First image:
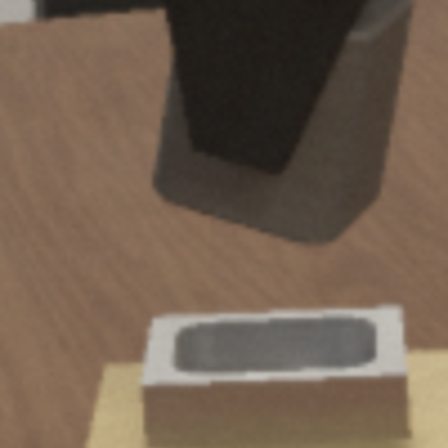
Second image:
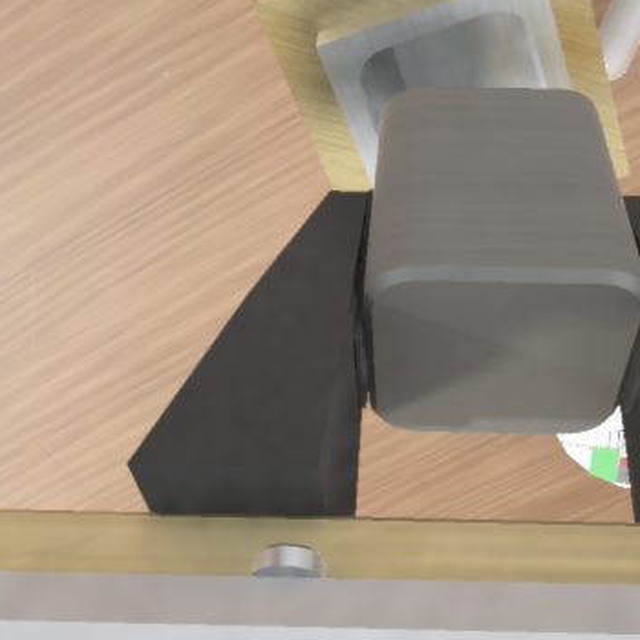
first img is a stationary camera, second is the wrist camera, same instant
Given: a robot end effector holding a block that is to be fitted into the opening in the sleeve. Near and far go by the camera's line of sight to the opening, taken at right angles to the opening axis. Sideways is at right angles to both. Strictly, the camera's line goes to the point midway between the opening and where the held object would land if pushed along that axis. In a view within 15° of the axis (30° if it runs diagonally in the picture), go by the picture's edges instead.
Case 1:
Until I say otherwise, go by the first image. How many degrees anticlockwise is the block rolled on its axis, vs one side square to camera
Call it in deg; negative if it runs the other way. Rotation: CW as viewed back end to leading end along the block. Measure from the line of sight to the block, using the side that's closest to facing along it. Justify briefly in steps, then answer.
Across its leading end, its midline runs from [181, 168] to [352, 220]
Square to the camera, that would run from [175, 177] to [357, 211]
So it's rolled about 16° clockwise
Answer: -16
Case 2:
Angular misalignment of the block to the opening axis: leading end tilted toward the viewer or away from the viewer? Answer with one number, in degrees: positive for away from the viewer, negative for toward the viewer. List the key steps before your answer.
If it were straight, the block would be seen about 78° from end-on
It's seen about 67° from end-on
Its back end leans 78 - 67 = 11° toward the viewer, so its leading end points away from the viewer
Answer: 11
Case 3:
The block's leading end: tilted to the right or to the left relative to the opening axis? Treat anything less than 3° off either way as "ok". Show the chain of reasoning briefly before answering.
Leading end at [266, 194]
10 mm back along its center line: [276, 131]
If it were straight, that would be at [261, 126]
The difference has a component of 14.9 px to the right
At about 6.86 px/mm, that's 14.9 / 6.86 = 2.2 mm
Its back end leans asin(2.2 / 10) = 13° that way, so its leading end points to the left
Answer: left
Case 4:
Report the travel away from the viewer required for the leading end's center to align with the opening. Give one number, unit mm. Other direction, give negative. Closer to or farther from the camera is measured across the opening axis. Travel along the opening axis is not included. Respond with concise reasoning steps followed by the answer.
The first image: leading end at [266, 194], opening at [274, 344]
The second image: leading end at [484, 169], opening at [462, 112]
Let g be the gap along the axis, d the offset away from the first image's camera, and s the offset to the right in the first image
s ≈ 0.3 mm
In the first image it looks 21.7 mm out along the axis: 0.97 g + 0.26 d = 21.7
In the second image it looks 0.2 mm across the axis (right is positive): 1.0 d - 0.01 s = 0.2
Solving: g = 22.3 mm, d = 0.2 mm
Answer: -0.2
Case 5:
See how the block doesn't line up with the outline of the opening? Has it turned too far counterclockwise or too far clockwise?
clockwise
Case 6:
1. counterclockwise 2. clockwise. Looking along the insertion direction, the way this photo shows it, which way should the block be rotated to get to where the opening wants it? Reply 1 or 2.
1
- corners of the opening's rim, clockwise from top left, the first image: [177, 323], [374, 314], [378, 367], [169, 375]
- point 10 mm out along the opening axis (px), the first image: [270, 277]
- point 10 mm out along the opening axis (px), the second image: [470, 134]
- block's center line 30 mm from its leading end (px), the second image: [498, 344]
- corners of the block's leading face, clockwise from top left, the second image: [387, 88], [595, 91], [567, 237], [391, 234]
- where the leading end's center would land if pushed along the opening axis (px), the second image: [463, 113]
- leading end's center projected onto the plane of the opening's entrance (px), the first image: [276, 344]
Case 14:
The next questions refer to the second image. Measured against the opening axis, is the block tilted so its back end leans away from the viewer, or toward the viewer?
away
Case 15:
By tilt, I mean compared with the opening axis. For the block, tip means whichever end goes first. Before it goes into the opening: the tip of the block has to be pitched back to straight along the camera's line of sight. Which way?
Away from the lens
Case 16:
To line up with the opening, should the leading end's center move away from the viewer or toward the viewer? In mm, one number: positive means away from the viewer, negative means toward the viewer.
-0.3
